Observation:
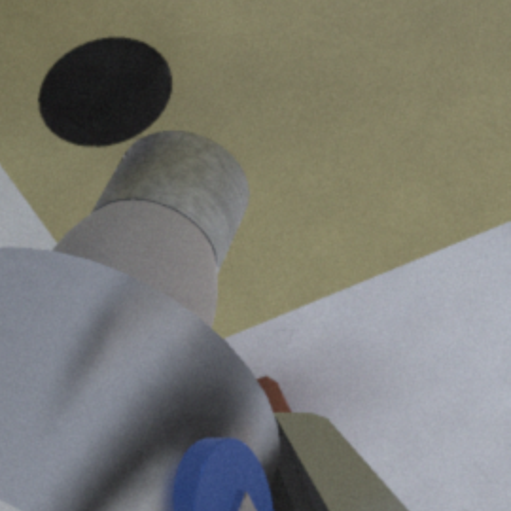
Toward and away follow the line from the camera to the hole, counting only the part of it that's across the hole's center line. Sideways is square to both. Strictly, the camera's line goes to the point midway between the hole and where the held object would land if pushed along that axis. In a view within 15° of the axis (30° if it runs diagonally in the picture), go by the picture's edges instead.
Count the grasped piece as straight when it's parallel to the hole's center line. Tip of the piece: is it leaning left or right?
Right.
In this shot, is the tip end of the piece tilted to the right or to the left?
It's tilted to the right.
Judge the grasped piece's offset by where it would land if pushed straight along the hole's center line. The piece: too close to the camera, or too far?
Too far
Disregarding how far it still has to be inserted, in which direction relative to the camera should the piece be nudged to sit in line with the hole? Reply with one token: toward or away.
toward
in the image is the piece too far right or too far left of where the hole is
too far right
